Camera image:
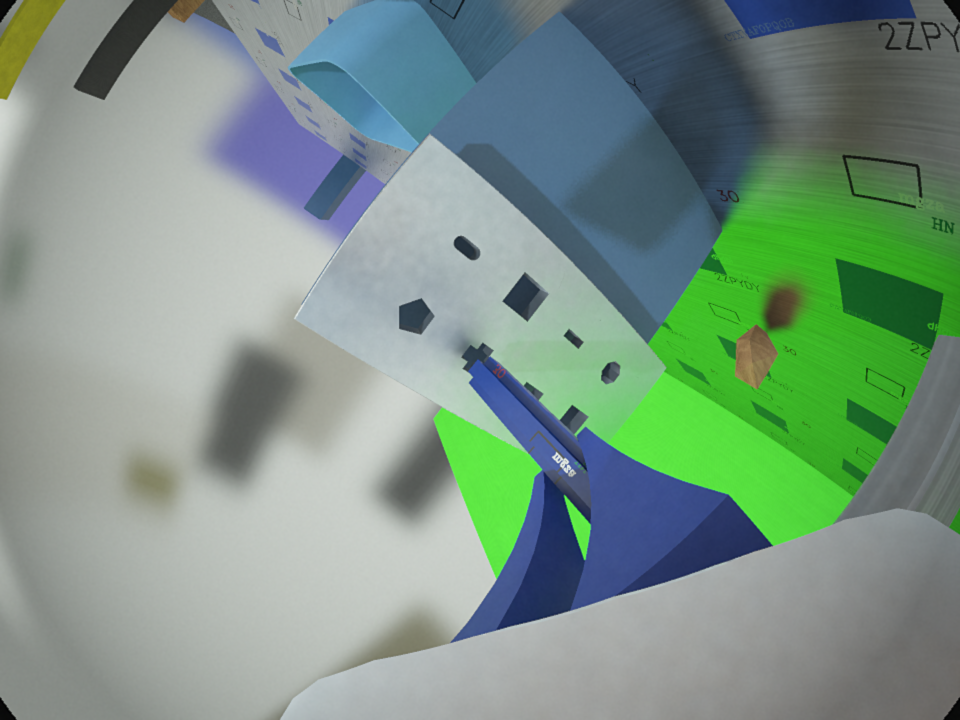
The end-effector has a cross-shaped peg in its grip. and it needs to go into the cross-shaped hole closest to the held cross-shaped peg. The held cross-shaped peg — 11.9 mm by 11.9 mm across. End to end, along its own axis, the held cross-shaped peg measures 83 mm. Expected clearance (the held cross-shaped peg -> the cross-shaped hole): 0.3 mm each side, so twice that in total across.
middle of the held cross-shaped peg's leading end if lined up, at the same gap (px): (487, 371)
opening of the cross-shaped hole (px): (478, 359)
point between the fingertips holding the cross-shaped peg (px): (568, 458)

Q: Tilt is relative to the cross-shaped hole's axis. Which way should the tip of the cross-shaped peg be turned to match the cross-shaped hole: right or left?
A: Right

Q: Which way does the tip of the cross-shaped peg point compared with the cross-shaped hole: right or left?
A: Left
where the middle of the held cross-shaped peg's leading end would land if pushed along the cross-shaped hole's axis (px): (474, 360)
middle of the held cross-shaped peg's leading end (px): (484, 372)

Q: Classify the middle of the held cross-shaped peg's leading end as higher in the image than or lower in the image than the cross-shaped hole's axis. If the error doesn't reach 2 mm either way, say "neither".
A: neither

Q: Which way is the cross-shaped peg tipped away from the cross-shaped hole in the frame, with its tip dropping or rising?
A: rising
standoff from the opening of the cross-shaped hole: 0.0110 m
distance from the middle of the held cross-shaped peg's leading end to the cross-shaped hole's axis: 0.0014 m
